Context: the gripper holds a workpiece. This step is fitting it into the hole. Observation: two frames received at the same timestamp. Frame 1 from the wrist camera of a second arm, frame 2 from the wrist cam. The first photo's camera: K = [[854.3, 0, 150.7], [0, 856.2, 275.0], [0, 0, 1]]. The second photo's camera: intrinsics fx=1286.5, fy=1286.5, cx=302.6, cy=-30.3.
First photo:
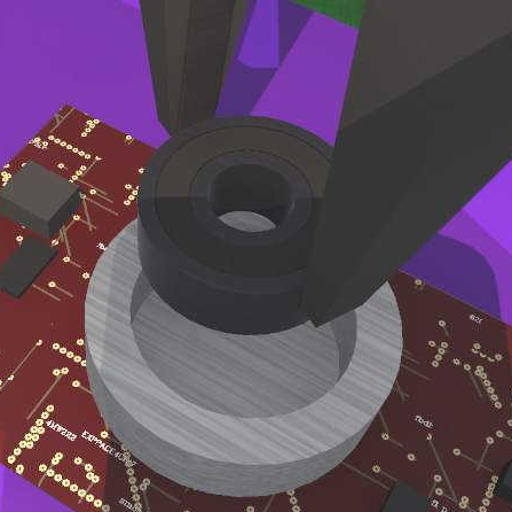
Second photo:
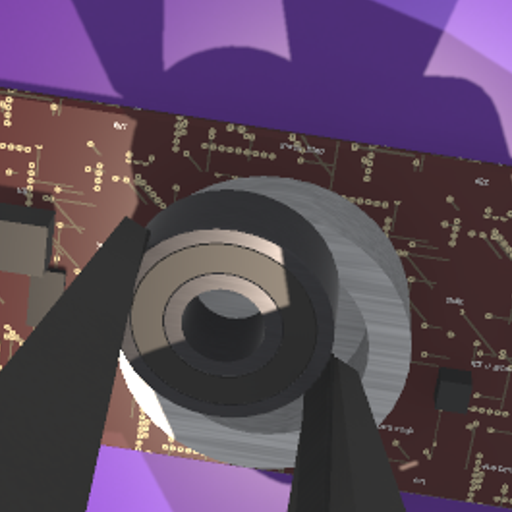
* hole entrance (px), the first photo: [243, 313]
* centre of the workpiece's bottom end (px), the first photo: [243, 242]
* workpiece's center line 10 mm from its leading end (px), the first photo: [250, 201]
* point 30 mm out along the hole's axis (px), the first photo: [278, 179]
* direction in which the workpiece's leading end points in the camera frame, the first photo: [-0.01, 0.56, 0.83]
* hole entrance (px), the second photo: [262, 345]
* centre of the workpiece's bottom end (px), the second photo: [233, 283]
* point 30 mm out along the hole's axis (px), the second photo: [244, 474]
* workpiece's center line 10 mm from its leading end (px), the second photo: [224, 321]
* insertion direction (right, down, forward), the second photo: [0.05, -0.31, 0.95]
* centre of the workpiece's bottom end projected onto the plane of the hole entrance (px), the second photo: [234, 280]
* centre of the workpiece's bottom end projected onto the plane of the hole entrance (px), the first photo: [243, 246]
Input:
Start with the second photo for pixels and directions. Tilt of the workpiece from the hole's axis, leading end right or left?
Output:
right
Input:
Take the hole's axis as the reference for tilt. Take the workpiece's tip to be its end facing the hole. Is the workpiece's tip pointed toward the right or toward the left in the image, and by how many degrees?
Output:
Toward the right, 2°
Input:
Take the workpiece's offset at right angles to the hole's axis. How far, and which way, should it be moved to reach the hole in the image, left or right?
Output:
6.1 mm right
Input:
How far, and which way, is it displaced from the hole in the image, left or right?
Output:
6.1 mm left
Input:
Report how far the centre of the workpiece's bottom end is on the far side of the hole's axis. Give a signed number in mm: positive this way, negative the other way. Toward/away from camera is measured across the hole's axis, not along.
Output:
-10.6
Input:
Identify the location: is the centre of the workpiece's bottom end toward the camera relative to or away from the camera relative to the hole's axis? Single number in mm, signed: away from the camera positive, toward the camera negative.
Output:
-10.6
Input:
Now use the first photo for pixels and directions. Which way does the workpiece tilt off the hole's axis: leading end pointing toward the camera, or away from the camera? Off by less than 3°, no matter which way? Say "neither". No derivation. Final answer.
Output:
neither
